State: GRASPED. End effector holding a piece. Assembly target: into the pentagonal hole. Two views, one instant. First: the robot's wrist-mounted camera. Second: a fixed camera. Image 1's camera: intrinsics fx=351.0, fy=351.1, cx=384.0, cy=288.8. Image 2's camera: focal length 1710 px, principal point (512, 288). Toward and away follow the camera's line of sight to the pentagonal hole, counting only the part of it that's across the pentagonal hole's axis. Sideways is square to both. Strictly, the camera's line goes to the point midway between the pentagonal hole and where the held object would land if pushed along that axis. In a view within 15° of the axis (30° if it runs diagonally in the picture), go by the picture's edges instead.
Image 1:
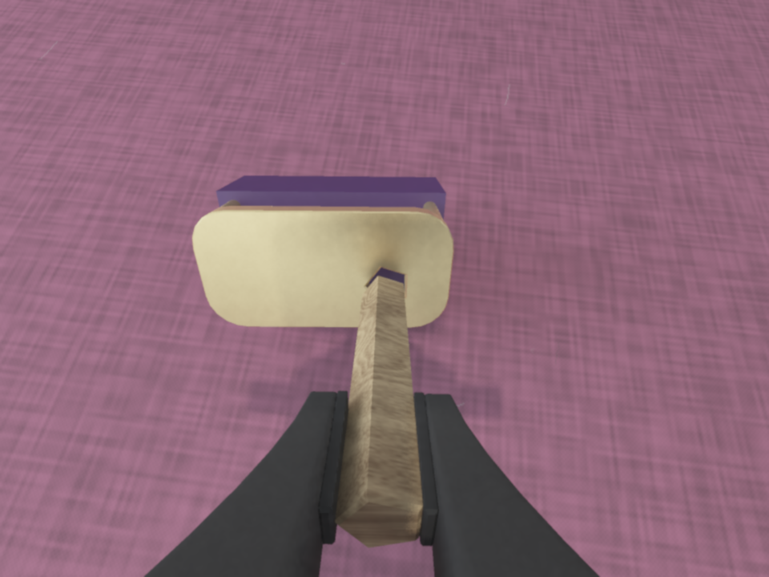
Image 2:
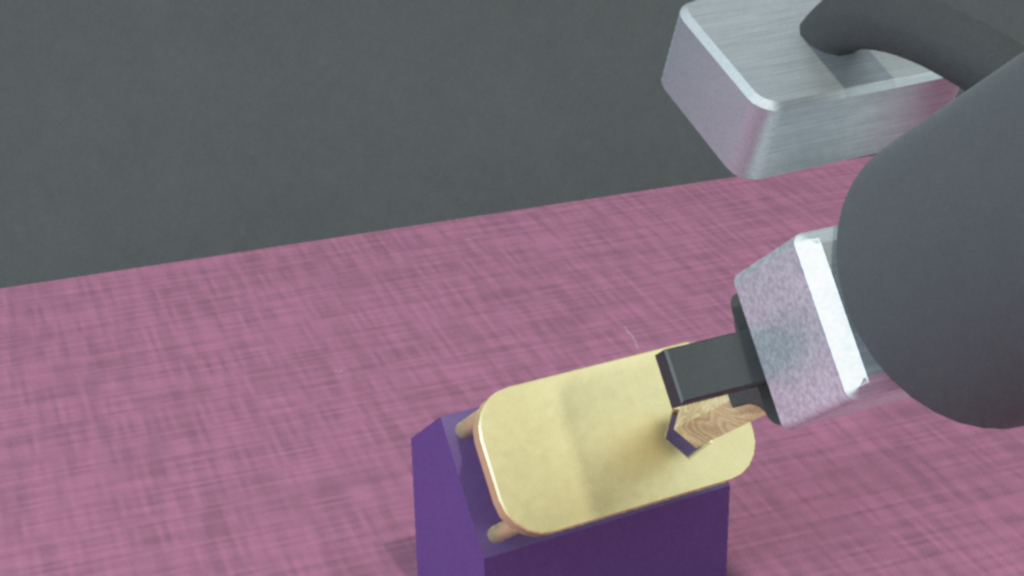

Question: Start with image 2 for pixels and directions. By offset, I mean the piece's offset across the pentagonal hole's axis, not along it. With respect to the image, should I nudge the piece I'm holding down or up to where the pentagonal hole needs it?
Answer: down
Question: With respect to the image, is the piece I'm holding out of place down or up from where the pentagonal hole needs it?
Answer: up
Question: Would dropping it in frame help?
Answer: Yes
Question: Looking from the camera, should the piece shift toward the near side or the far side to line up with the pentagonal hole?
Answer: Far side
